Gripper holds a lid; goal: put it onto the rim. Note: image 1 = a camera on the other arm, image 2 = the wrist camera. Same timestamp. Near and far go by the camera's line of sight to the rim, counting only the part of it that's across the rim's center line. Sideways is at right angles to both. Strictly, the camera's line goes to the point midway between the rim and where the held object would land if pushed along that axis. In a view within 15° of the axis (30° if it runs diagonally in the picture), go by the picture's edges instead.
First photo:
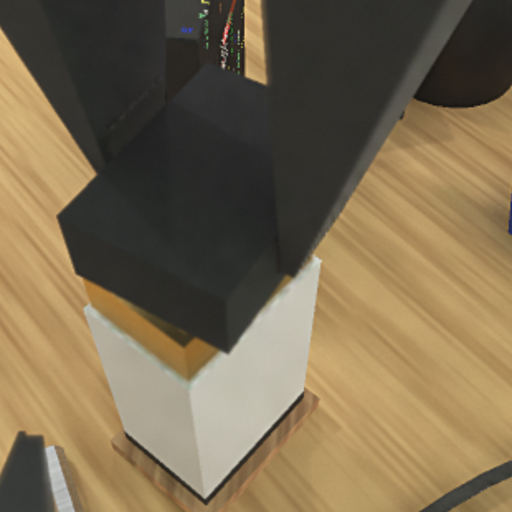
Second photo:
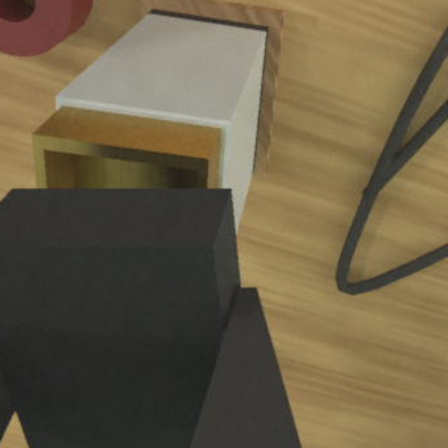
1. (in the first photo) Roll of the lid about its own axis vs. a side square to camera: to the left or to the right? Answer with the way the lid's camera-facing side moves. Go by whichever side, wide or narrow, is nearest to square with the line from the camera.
left
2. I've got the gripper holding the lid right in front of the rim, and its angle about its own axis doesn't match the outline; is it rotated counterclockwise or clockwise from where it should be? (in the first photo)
It's rotated 8.9° counterclockwise from where it should be.
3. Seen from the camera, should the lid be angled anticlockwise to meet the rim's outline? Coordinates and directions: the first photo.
No
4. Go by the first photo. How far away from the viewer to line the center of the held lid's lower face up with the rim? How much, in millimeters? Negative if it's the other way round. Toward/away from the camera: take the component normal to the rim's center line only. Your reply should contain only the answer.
+6.9
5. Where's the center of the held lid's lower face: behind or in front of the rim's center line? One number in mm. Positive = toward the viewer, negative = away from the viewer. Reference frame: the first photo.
+6.9
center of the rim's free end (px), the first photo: (200, 244)
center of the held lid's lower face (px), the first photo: (219, 228)
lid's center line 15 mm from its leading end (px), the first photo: (216, 173)
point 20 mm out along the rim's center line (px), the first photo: (195, 178)
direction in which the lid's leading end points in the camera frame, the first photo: [0.02, 0.54, 0.84]
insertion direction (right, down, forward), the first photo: [0.02, 0.54, 0.84]
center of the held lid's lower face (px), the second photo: (145, 306)
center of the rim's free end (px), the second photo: (122, 249)
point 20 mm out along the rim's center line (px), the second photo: (85, 319)
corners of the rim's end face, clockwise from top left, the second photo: (31, 134), (208, 158), (197, 345), (49, 327)
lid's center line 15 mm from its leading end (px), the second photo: (119, 369)
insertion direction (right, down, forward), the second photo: [0.00, -0.49, 0.87]
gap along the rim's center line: 12.8 mm
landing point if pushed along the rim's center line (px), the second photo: (163, 264)
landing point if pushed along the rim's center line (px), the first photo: (221, 268)
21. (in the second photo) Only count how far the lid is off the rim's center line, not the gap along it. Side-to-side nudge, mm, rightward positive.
-7.9 mm
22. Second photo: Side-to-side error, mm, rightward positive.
7.9 mm
